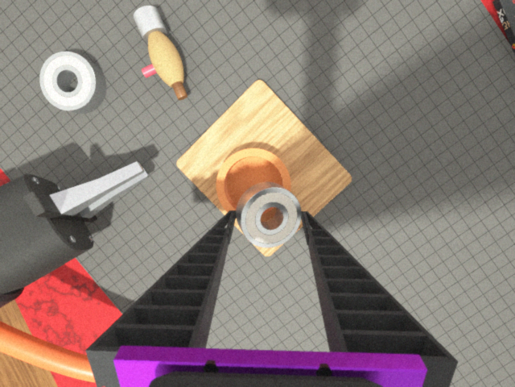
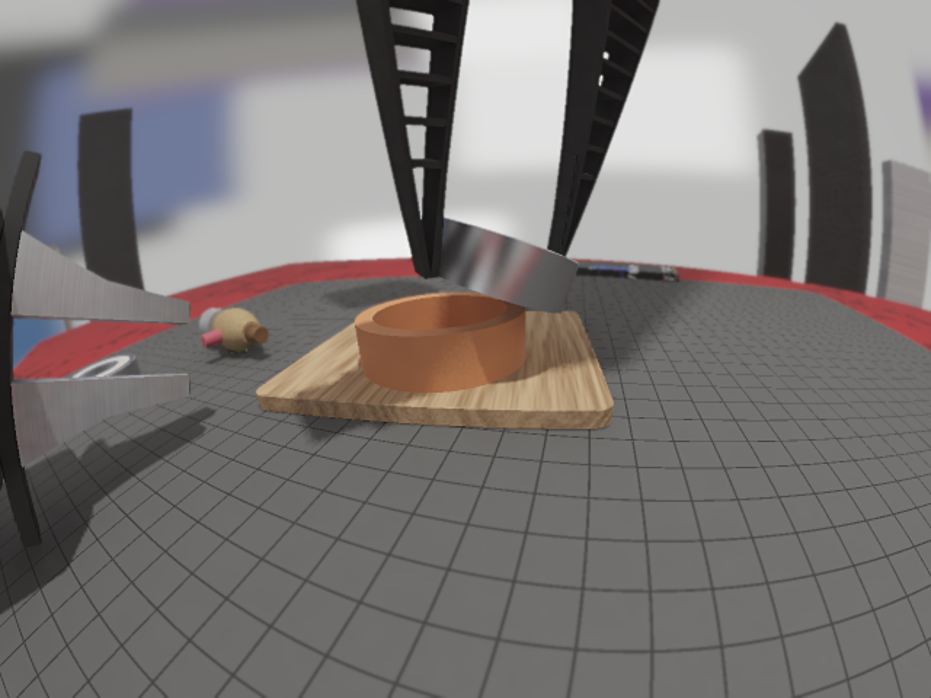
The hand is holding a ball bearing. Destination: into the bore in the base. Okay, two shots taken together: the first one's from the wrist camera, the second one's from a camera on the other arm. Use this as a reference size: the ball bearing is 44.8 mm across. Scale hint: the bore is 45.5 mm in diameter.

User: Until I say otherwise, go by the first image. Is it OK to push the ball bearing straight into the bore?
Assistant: Not yet. Tilt the ball bearing's back end 18 deg left and 10 deg up in the image, pivoting on its leading end. Shift the ball bearing 9.2 mm left and 17.7 mm up in the image. Then guide it straight in.

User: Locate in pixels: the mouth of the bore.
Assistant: (253, 186)

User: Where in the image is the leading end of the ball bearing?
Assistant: (265, 211)

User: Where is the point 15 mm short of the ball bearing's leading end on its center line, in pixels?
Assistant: (271, 218)

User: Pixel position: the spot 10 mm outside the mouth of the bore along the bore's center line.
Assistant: (252, 187)

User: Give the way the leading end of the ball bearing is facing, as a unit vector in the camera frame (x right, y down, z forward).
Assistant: [-0.28, -0.28, 0.92]

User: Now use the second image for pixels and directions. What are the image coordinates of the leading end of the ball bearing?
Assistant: (493, 287)

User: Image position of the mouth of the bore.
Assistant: (439, 309)

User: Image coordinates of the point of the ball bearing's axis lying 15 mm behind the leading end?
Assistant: (508, 240)

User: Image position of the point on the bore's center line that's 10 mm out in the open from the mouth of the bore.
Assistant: (437, 280)

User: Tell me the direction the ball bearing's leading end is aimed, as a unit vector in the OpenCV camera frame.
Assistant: [-0.30, 0.91, 0.29]

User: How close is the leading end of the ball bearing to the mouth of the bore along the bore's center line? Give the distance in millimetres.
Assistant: 8.2 mm

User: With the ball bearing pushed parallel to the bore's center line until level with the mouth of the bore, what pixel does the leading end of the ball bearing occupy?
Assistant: (494, 312)

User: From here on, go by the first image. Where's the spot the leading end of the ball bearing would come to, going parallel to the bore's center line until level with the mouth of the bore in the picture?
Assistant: (265, 209)

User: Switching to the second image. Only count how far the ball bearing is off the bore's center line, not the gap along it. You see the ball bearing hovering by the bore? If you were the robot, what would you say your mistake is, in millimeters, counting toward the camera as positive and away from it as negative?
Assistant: +9.2 mm
